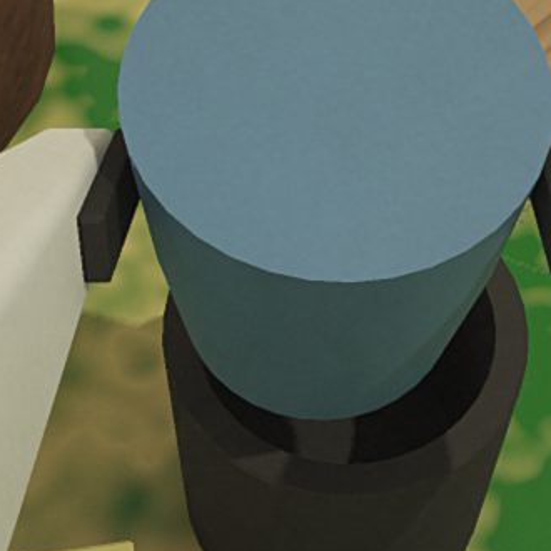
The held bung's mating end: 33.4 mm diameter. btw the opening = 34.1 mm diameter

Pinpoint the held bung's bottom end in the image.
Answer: (319, 288)

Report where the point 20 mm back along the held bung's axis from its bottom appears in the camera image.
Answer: (328, 194)

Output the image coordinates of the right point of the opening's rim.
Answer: (495, 332)

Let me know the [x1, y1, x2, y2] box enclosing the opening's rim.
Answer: [195, 200, 495, 463]

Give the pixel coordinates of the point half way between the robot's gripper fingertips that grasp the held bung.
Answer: (333, 155)

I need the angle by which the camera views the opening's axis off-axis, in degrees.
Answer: 30

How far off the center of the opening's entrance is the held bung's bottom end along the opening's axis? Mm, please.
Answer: 10.8 mm

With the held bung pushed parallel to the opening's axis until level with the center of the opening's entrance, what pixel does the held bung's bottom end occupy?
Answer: (317, 338)

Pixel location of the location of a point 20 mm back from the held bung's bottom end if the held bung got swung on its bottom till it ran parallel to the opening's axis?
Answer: (324, 178)

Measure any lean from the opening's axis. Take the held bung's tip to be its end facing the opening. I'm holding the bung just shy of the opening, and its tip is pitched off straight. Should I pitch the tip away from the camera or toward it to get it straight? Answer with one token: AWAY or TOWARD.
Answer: TOWARD

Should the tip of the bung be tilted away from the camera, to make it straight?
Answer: No

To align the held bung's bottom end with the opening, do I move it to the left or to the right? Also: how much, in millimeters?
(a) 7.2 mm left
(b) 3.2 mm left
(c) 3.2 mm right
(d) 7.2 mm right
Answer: c

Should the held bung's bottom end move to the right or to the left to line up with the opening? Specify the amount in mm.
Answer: 3.2 mm right
